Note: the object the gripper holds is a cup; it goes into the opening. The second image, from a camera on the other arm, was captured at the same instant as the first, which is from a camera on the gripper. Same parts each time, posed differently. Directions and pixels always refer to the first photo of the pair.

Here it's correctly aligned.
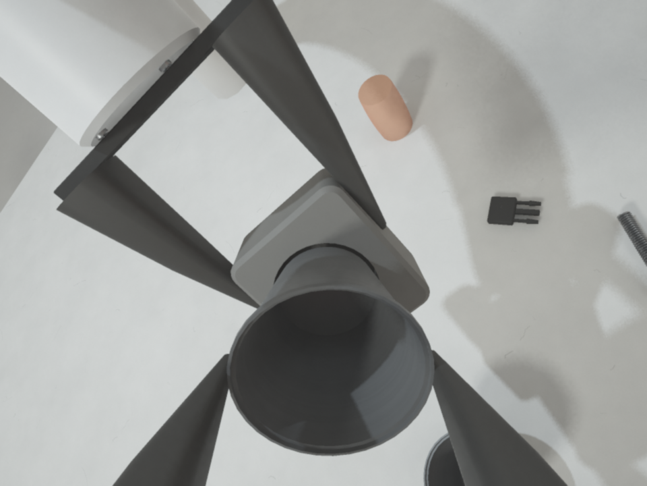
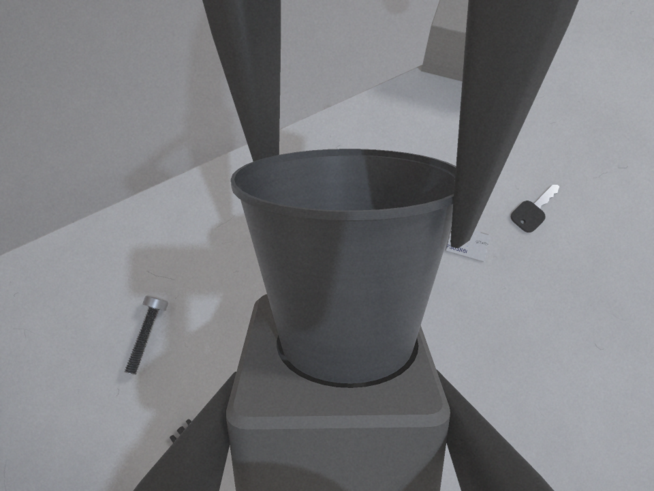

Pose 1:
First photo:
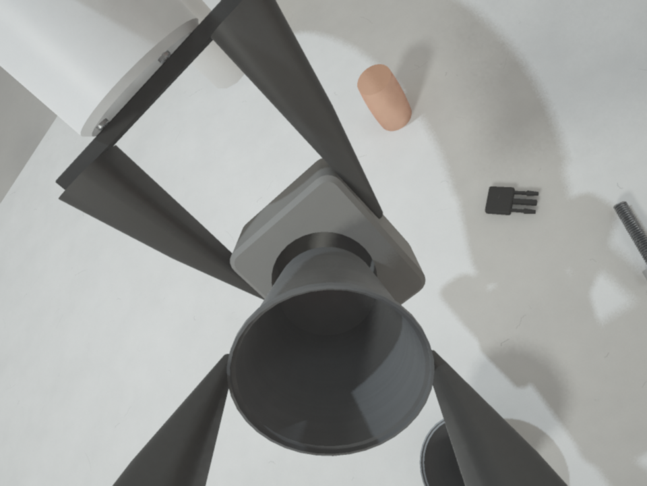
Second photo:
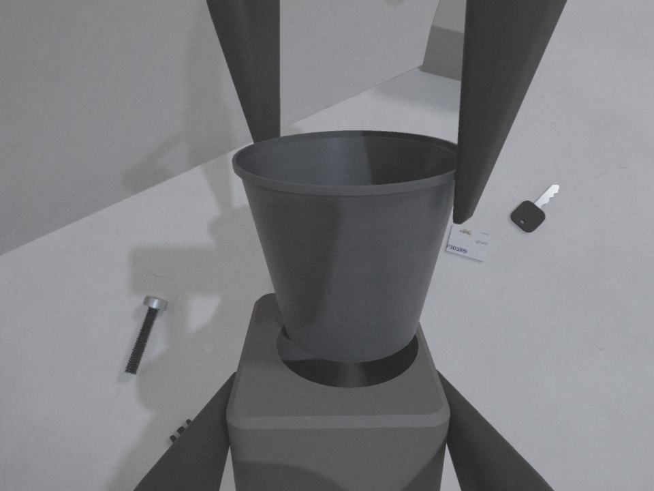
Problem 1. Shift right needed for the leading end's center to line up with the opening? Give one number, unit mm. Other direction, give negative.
-1

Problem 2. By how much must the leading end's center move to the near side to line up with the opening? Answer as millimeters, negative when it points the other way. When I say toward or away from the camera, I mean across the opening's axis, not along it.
3

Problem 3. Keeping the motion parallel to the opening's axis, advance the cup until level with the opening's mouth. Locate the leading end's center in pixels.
[326, 287]

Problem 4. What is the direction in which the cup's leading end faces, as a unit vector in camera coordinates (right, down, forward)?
[-0.02, -0.37, 0.93]

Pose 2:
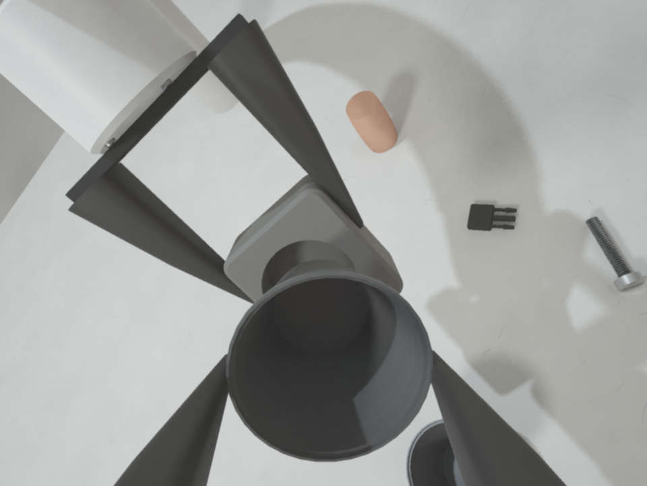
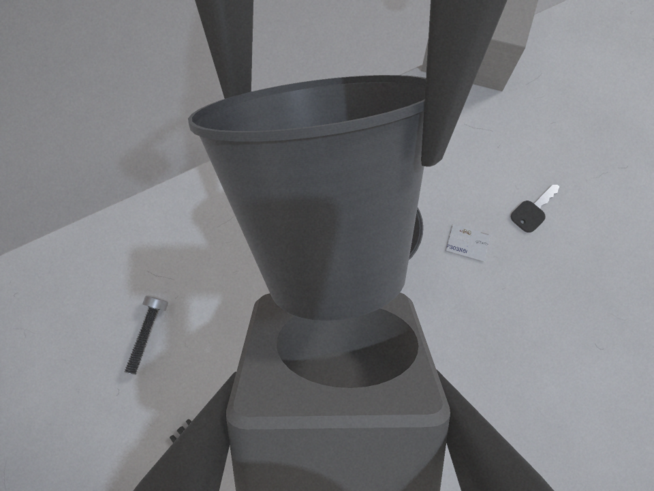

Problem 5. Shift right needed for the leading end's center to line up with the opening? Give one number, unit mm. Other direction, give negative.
-5

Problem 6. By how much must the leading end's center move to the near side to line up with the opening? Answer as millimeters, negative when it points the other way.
1

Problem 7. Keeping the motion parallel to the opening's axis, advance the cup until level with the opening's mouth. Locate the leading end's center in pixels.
[320, 286]

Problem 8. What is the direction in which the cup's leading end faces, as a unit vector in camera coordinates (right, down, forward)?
[-0.06, -0.22, 0.97]

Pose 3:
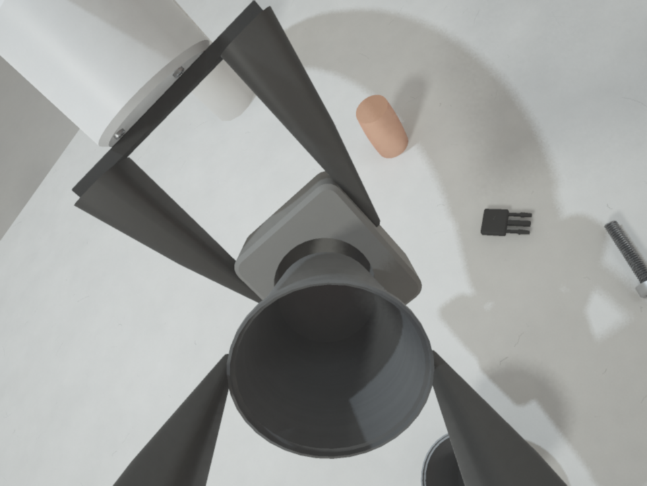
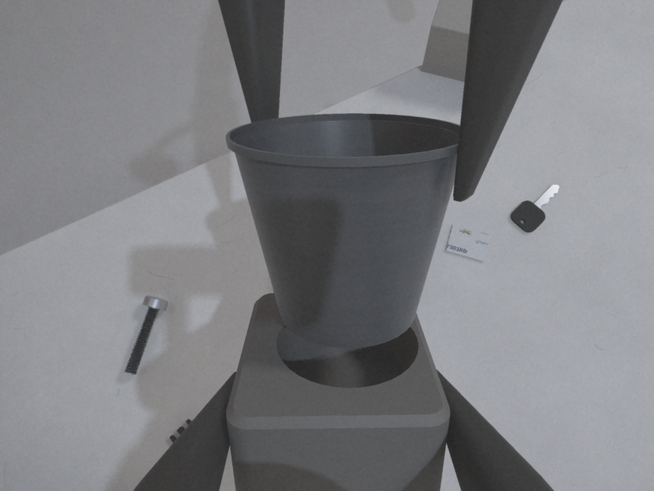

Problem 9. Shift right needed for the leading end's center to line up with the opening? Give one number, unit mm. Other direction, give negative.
-1

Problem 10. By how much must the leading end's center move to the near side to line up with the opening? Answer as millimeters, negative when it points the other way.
1

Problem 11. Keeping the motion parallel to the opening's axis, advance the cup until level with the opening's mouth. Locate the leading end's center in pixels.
[326, 287]

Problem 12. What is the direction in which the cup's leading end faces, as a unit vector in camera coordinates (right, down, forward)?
[-0.02, -0.31, 0.95]

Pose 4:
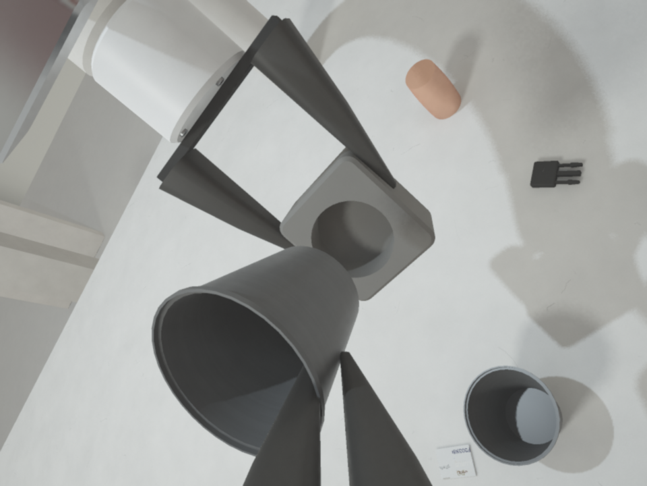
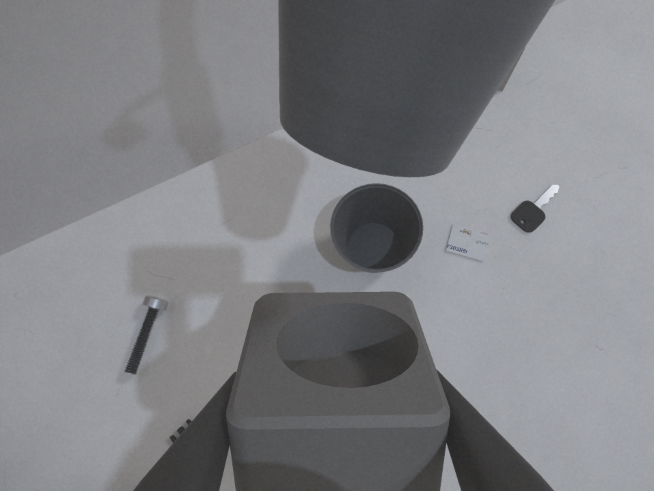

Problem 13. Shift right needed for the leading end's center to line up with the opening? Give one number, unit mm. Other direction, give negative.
12

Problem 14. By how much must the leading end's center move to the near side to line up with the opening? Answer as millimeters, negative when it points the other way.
-2

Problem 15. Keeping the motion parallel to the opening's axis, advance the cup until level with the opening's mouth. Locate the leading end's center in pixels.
[333, 232]

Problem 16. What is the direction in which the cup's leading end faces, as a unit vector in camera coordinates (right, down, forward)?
[0.44, -0.40, 0.81]
